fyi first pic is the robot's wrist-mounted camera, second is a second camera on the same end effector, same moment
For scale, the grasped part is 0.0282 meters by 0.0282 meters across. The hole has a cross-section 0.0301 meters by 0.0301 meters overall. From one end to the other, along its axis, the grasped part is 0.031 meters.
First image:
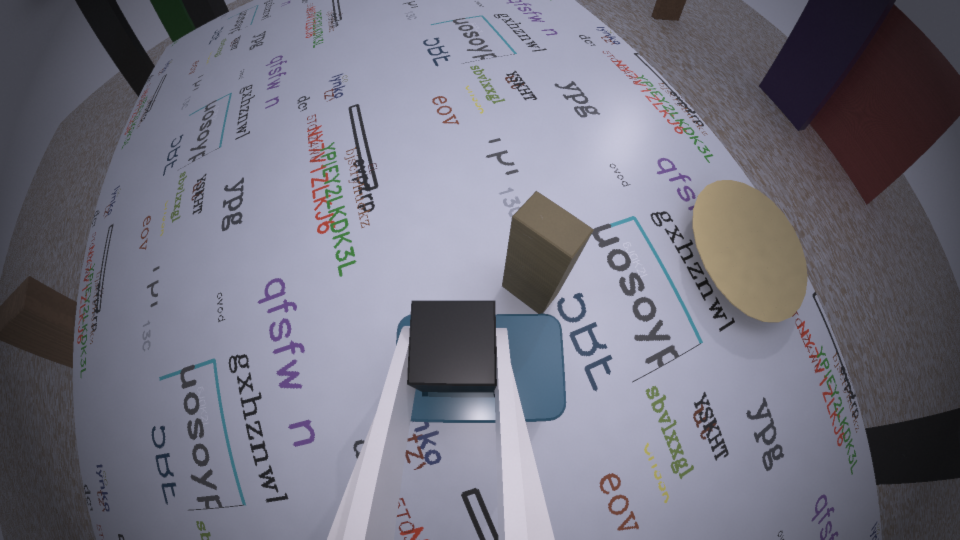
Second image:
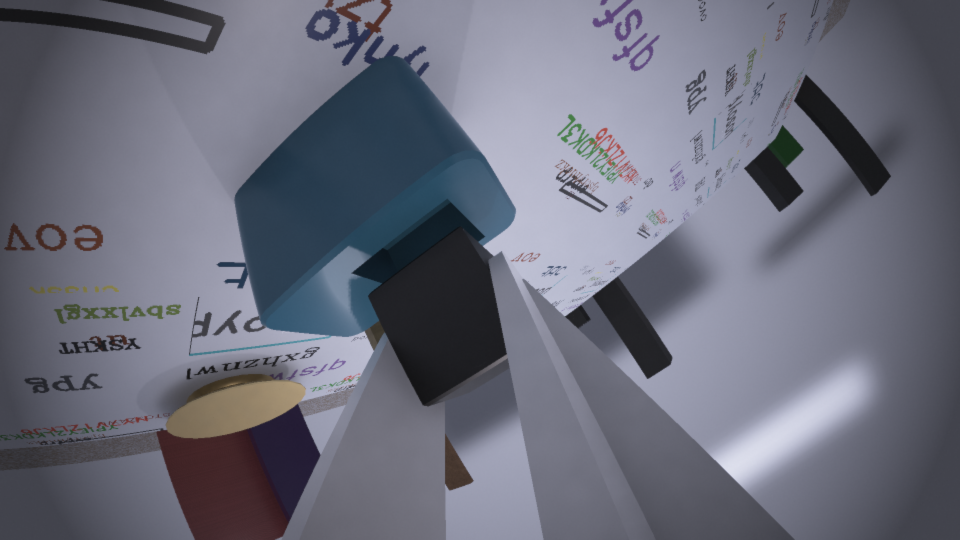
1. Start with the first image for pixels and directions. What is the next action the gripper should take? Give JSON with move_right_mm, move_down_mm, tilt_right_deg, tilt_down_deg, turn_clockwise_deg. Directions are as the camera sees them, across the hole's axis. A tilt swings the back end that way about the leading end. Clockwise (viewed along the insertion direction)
{"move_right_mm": 0.0, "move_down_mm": 0.5, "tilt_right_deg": 0, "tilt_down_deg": 0, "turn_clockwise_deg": 0}
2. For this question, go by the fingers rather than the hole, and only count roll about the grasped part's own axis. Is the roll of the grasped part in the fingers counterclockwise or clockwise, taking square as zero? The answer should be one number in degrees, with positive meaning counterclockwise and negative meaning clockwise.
0.7
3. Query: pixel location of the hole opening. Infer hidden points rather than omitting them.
(458, 361)
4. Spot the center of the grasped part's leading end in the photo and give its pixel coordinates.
(457, 357)
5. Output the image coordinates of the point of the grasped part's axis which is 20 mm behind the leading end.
(454, 348)
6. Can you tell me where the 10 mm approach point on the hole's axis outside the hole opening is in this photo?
(457, 357)
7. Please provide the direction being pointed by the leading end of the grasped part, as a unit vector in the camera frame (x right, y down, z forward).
[-0.01, 0.41, 0.91]
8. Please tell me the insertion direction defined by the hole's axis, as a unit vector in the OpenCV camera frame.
[-0.01, 0.41, 0.91]
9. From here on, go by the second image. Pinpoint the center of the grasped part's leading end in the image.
(435, 272)
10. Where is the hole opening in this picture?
(424, 252)
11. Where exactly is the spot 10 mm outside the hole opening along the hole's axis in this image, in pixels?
(441, 282)
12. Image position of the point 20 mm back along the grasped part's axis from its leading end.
(473, 336)
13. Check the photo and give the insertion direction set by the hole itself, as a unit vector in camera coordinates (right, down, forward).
[-0.50, -0.80, 0.33]
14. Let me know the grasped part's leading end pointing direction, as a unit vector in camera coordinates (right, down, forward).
[-0.51, -0.80, 0.33]
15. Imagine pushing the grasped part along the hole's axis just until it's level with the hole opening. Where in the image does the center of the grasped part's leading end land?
(425, 253)
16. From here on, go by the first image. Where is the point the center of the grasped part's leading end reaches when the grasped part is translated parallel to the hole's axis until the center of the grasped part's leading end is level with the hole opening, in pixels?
(458, 360)
